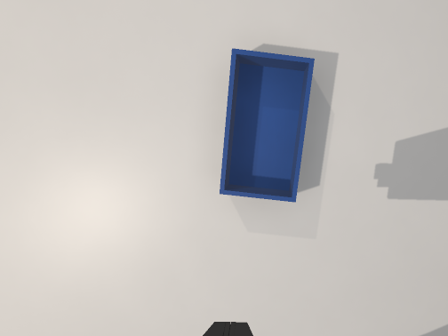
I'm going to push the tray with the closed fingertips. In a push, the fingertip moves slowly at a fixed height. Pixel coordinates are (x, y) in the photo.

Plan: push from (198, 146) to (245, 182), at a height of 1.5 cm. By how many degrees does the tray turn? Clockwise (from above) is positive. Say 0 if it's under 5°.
-28
